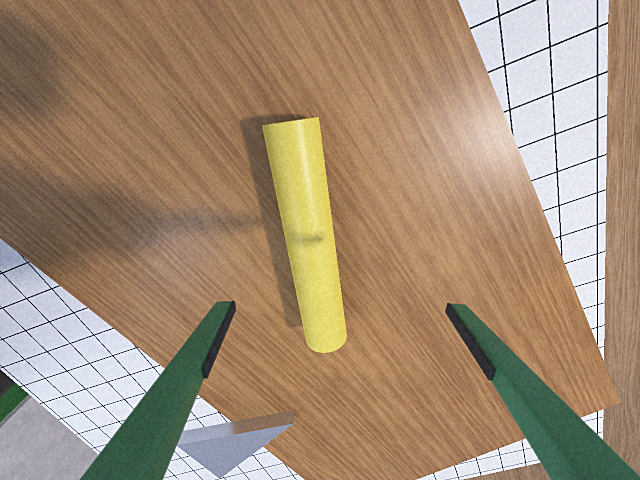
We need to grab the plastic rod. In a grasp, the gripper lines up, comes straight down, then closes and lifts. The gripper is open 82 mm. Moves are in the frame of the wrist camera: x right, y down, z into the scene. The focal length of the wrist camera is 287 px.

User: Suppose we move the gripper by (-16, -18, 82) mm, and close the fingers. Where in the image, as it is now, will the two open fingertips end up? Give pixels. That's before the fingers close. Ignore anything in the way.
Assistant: (248, 250) and (369, 251)

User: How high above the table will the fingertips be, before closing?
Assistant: 16 mm

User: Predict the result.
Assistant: It's held firmly, and lifts cleanly.

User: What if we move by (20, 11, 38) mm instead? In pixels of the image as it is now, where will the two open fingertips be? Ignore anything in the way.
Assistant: (295, 310) and (452, 312)
